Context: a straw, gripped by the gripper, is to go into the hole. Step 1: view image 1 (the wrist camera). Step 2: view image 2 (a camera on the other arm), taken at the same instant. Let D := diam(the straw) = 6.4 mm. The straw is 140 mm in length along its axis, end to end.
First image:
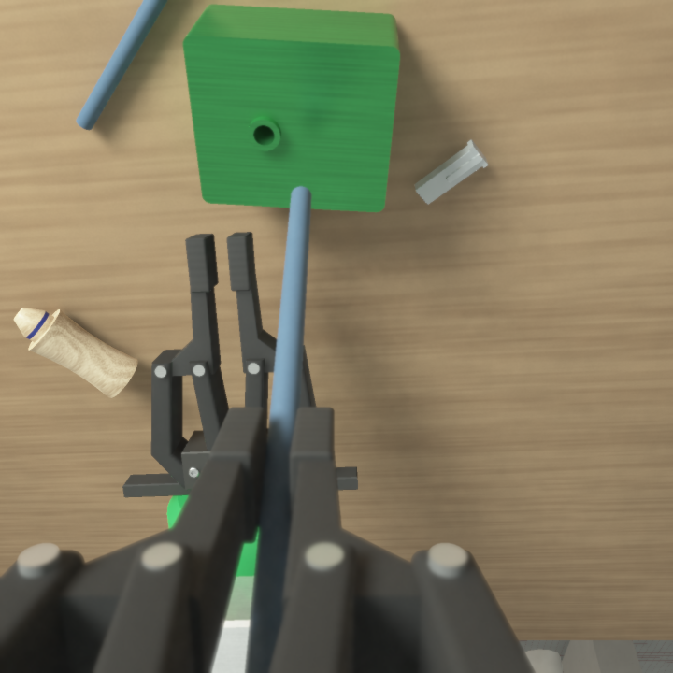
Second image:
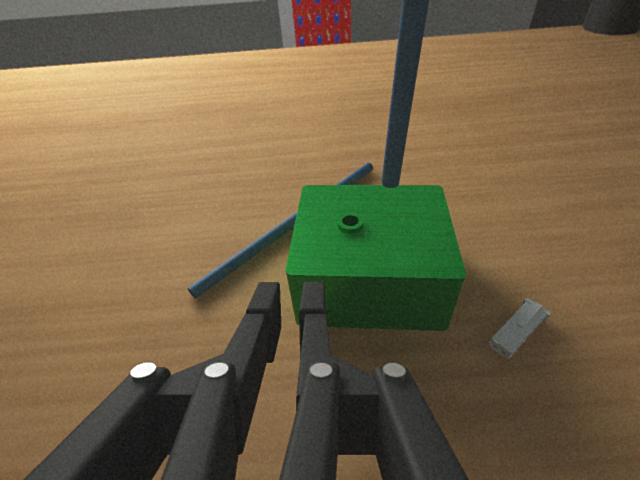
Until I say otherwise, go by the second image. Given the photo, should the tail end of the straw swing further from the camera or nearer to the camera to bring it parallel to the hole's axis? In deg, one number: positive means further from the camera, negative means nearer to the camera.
3

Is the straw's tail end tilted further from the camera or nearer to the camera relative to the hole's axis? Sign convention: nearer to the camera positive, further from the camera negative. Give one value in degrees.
3

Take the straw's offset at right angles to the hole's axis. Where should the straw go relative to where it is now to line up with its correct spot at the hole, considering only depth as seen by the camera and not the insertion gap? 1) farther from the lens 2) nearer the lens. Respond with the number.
1

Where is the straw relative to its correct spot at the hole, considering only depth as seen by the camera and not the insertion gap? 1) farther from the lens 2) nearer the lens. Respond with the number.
2
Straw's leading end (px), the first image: [301, 195]
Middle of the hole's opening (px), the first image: [264, 135]
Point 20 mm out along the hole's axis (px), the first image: [255, 163]
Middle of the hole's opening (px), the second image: [350, 220]
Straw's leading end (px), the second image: [390, 182]
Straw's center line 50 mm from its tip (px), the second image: [411, 27]
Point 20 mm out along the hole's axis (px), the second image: [350, 181]
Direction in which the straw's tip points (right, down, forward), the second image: [0.02, 0.68, 0.73]
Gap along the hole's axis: 24.7 mm
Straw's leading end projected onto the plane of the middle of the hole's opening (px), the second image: [385, 233]
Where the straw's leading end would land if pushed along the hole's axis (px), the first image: [307, 158]

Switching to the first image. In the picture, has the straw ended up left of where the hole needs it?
No

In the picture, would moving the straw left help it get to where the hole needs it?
Yes

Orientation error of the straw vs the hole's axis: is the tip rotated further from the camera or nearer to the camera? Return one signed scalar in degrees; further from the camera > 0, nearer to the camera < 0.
-3
